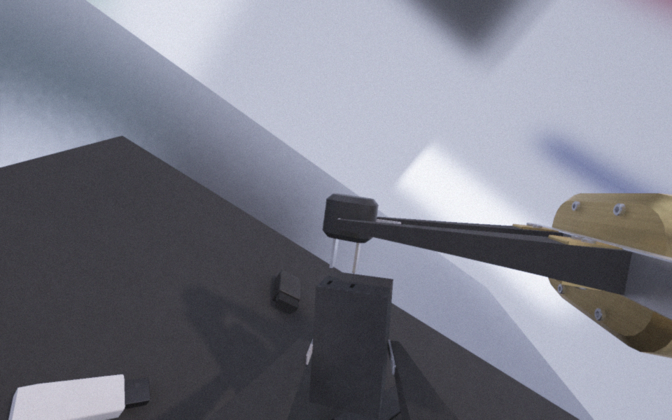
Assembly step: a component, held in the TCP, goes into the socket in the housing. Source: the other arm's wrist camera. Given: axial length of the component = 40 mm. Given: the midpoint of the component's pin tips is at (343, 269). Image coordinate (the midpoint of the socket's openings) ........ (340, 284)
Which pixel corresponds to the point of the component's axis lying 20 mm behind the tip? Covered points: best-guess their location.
(348, 233)
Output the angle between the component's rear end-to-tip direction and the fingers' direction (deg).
88
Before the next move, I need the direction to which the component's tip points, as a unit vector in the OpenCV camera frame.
[-0.13, 0.99, 0.10]
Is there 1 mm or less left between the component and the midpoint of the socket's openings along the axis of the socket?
No
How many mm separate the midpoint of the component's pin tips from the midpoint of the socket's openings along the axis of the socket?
7.2 mm
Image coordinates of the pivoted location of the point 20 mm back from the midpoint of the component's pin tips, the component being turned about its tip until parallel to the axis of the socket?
(345, 233)
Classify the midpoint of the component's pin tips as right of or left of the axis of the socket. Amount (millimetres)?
0.8 mm right
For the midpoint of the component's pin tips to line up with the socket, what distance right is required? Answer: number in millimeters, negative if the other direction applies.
-0.8
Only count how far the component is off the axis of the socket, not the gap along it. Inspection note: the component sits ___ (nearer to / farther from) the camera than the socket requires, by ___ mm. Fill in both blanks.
Farther from, 3.2 mm
